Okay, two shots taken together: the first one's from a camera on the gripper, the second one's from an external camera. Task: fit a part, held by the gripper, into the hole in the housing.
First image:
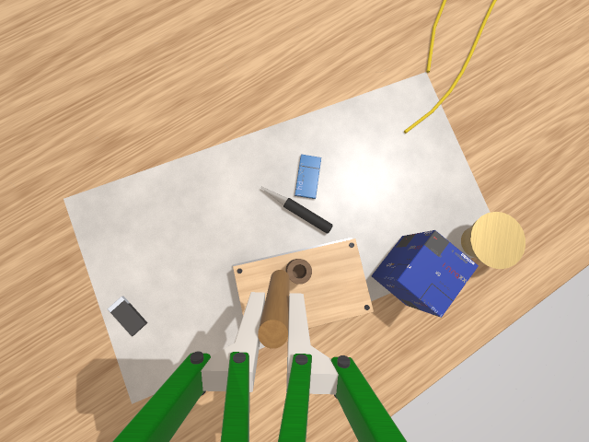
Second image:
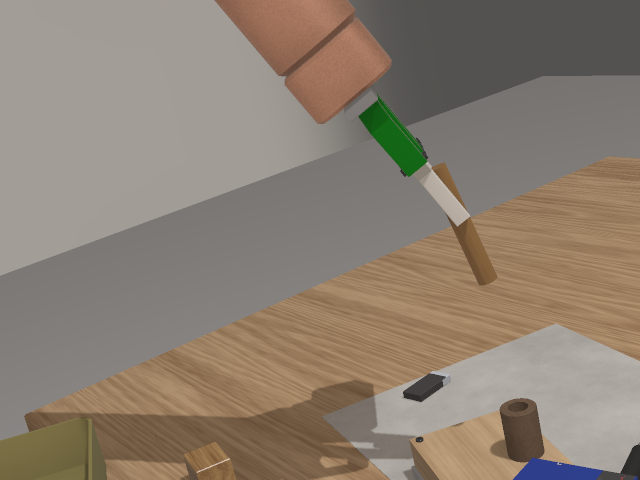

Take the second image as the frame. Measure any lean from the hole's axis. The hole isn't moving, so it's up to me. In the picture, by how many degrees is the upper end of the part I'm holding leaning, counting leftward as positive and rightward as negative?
14°

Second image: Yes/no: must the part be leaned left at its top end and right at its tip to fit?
no

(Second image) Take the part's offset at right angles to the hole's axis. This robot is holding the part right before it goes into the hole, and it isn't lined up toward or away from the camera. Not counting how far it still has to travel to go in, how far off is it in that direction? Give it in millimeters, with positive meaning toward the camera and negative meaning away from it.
-18.4 mm

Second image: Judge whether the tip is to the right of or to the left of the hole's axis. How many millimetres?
Left, 3.9 mm

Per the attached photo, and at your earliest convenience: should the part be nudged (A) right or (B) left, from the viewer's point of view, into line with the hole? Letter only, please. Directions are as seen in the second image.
A

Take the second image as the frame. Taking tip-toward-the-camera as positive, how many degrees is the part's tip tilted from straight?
2 degrees

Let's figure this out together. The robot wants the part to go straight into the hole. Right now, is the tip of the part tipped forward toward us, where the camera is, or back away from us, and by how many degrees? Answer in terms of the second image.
Forward toward us, 2 degrees.
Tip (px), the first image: (280, 278)
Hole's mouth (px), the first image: (299, 271)
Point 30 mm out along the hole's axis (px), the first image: (302, 272)
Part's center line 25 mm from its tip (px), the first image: (278, 292)
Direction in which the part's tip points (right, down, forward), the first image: [-0.01, -0.11, 0.99]
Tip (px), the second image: (488, 280)
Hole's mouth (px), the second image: (517, 406)
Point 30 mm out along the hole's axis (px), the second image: (509, 361)
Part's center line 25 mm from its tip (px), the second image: (470, 243)
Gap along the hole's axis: 74.7 mm
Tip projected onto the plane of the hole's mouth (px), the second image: (508, 393)
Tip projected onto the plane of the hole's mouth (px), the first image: (277, 273)

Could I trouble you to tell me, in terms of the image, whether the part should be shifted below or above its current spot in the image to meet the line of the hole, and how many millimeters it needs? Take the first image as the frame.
Above, 1.8 mm

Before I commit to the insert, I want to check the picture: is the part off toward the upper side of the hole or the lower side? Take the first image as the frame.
It's off toward the lower side in the picture.
